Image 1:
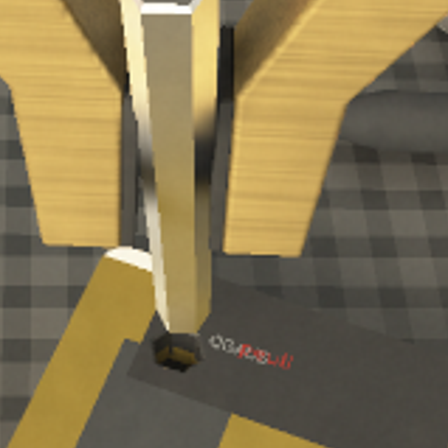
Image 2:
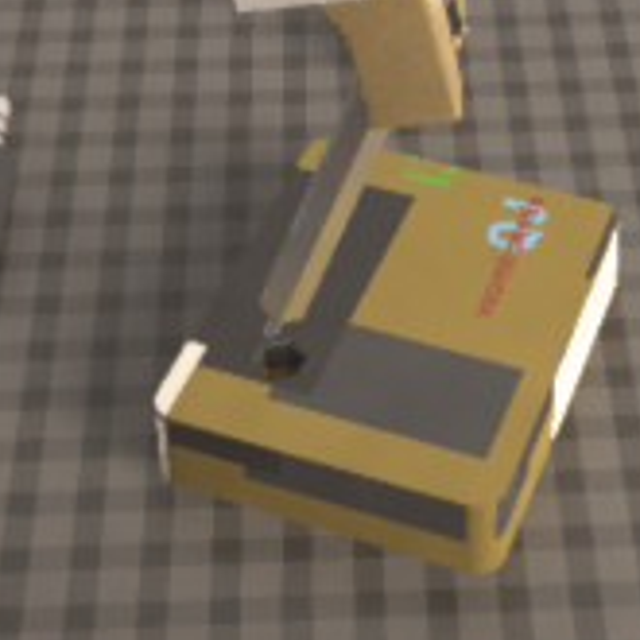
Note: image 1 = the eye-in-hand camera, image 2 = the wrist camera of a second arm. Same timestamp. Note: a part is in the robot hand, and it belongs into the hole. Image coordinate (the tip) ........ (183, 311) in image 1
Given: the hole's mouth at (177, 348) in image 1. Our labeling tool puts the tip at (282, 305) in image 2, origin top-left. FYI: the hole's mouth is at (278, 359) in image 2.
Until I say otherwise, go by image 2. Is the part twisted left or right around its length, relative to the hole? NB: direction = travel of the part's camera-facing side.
right
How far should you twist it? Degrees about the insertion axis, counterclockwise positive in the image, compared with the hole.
-18
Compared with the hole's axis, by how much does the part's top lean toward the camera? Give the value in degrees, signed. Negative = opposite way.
8
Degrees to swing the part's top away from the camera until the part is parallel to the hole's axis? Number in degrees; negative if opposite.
8
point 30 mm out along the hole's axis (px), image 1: (202, 201)
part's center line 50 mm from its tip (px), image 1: (176, 163)
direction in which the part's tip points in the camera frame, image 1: [0.03, 0.32, 0.95]
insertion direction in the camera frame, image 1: [-0.08, 0.61, 0.79]
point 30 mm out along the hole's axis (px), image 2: (271, 177)
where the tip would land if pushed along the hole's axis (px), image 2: (284, 360)
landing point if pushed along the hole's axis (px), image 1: (176, 353)
